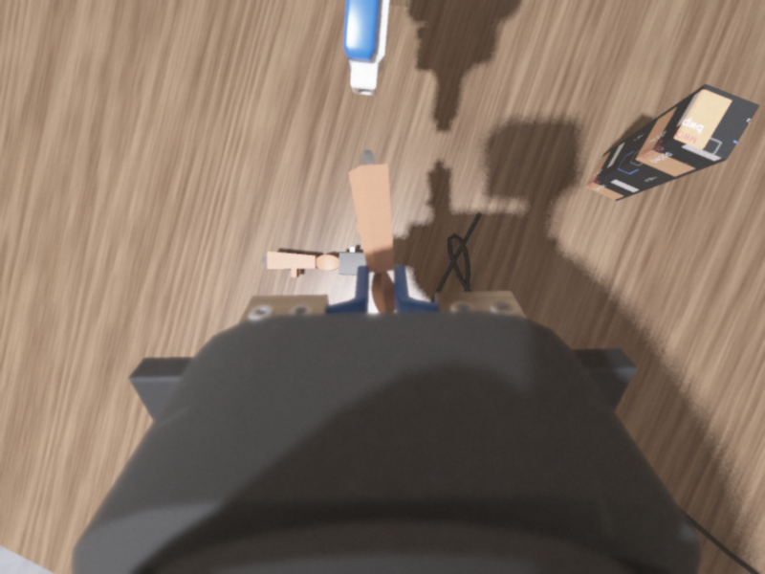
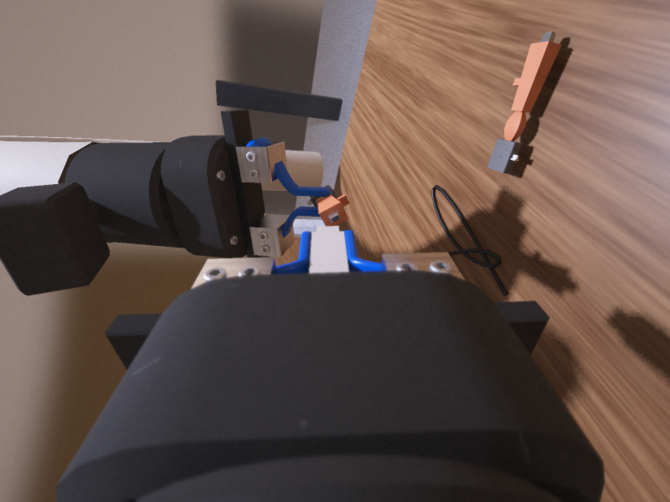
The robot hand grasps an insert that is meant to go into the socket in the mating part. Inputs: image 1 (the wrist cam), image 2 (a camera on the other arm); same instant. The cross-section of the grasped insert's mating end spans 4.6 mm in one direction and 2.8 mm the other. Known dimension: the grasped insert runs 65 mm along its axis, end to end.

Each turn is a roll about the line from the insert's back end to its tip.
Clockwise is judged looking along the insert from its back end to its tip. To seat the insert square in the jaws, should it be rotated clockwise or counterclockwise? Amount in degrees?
counterclockwise, 24 degrees
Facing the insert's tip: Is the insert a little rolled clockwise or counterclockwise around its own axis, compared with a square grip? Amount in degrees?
counterclockwise, 24 degrees
